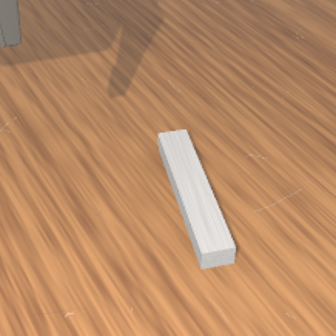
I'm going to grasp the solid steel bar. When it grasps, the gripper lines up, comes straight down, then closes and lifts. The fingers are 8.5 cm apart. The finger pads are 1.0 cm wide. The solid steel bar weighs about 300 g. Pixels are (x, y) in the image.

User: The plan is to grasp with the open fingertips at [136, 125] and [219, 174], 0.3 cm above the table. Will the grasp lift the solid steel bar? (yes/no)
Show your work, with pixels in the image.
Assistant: Way in: clear.
The fingers overlap it by 1.2 cm from their tips.
They meet a corner or a slope.
That's too steep for friction to hold.
Answer: no
